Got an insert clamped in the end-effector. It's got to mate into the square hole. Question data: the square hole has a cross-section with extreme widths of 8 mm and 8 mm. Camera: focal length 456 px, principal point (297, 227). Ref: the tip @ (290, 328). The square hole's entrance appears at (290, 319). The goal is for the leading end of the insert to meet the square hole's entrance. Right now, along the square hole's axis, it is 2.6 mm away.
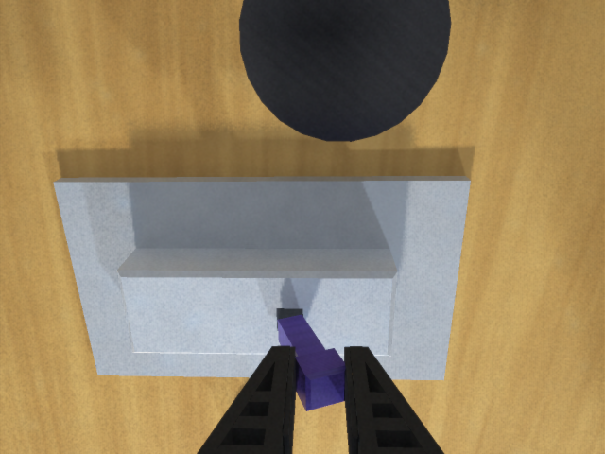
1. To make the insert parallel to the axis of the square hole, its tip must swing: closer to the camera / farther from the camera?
Closer

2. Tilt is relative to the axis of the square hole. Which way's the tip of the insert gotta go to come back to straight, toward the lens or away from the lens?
Toward

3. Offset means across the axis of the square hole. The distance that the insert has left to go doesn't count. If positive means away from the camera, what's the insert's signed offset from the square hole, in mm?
+1 mm

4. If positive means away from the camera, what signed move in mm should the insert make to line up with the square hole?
-1 mm

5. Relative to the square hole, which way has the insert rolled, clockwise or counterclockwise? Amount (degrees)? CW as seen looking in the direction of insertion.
0.4 deg counterclockwise

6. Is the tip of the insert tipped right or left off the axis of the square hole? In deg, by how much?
20.5 deg left

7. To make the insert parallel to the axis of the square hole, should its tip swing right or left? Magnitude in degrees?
20.5 deg right

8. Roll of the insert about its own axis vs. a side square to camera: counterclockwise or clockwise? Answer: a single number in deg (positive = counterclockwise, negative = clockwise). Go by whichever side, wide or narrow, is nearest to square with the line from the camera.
-24.2

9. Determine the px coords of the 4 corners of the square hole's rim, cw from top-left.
(276, 308), (303, 308), (303, 331), (277, 330)

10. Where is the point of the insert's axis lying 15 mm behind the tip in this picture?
(307, 356)

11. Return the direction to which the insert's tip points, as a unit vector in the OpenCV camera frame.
[-0.32, -0.31, 0.89]

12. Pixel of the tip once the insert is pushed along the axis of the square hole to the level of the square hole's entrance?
(290, 323)

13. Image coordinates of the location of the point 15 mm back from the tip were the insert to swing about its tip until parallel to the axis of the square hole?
(287, 361)

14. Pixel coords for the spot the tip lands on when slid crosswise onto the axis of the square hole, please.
(289, 324)

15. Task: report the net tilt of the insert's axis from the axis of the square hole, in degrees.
21.2
